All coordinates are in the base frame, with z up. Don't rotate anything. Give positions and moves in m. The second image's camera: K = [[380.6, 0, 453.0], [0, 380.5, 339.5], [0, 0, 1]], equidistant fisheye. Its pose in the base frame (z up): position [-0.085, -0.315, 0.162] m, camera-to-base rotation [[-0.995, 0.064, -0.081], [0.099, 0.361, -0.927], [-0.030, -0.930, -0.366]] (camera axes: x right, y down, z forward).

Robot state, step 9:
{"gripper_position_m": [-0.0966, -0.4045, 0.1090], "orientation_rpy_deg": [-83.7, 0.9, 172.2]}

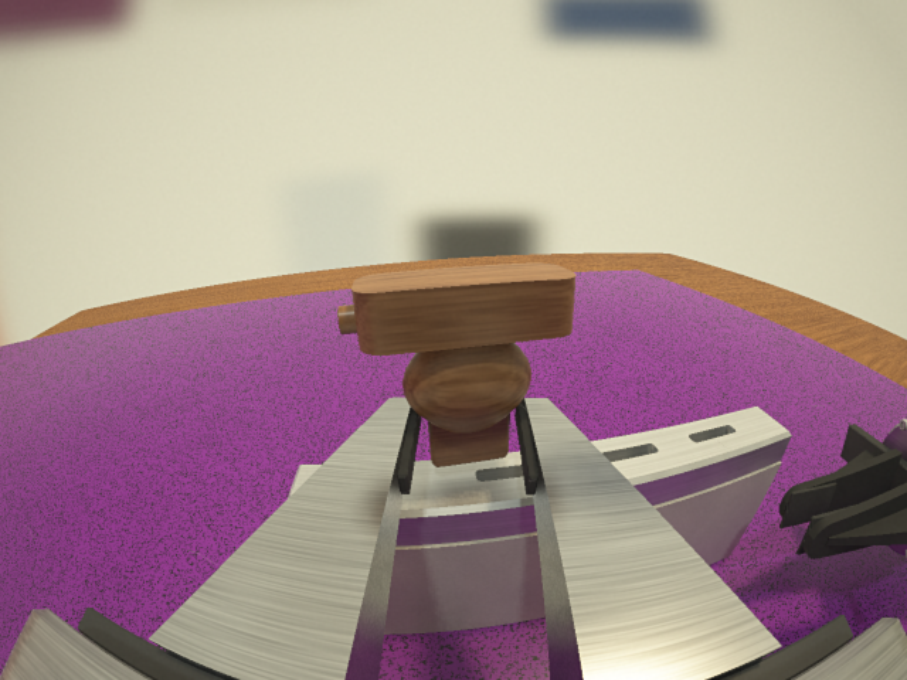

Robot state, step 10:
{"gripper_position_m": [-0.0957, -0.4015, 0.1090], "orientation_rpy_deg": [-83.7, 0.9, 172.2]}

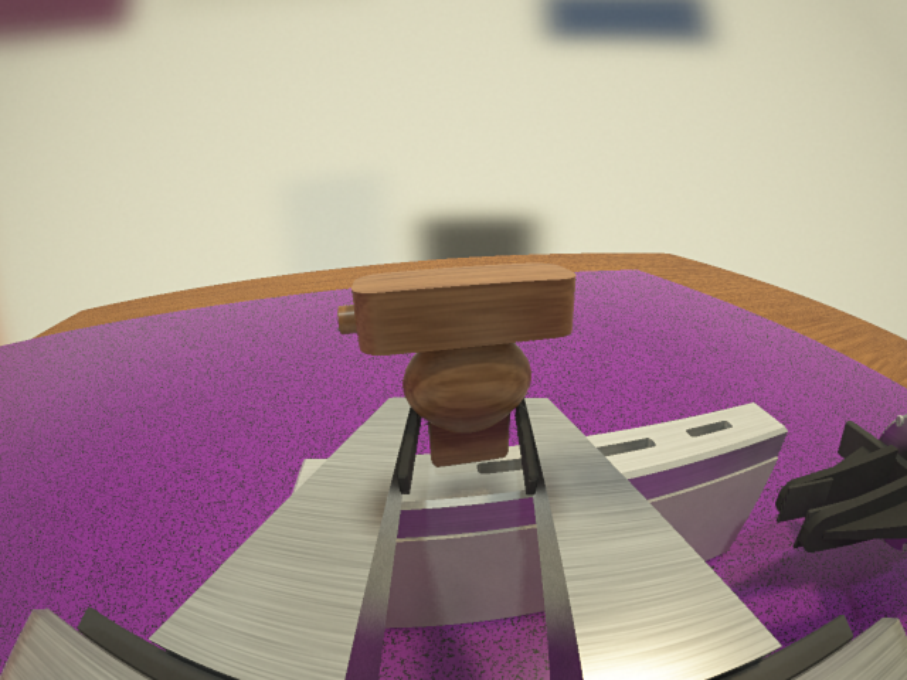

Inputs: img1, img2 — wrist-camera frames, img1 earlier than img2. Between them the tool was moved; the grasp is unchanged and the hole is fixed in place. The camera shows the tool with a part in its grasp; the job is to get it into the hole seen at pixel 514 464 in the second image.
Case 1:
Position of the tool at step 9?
[-0.0966, -0.4045, 0.1090]
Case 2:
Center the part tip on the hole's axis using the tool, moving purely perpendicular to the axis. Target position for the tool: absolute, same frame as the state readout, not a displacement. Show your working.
Now at [-0.0957, -0.4015, 0.1090]
Move by [-0.0134, -0.0009, 0.0000]
x: -0.0957 - 0.0134 = -0.1091
y: -0.4015 - 0.0009 = -0.4024
z: 0.1090 + 0.0000 = 0.1090
Answer: [-0.1091, -0.4024, 0.1090]
